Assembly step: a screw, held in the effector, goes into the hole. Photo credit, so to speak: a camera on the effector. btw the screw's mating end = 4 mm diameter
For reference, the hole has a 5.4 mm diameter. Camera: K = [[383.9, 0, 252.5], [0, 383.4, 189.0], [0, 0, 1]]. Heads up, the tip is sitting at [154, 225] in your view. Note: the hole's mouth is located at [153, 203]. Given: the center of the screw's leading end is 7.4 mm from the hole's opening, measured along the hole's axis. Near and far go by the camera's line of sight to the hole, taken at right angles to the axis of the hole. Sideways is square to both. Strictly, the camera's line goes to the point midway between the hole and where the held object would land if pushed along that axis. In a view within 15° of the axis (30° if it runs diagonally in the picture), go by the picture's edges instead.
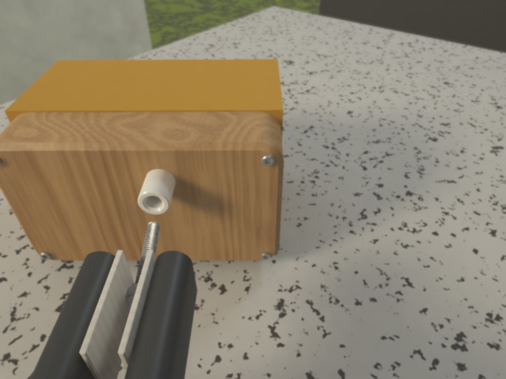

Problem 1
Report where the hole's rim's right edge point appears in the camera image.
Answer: [161, 206]

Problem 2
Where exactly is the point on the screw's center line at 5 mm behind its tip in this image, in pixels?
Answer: [151, 237]

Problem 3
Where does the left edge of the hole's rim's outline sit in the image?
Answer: [145, 201]

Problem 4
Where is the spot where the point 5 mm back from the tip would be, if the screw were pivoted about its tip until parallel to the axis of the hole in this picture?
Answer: [150, 237]

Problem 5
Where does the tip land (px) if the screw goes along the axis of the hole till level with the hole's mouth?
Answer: [158, 209]

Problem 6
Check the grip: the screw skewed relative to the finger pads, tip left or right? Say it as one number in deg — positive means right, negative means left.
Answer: -4

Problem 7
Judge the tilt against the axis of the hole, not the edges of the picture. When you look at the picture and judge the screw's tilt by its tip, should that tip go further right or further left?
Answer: The tip should go further right.

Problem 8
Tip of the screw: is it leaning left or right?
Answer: Left.

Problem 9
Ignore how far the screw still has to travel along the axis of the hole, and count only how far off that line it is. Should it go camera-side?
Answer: Yes.

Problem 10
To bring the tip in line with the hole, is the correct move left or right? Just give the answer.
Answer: Left
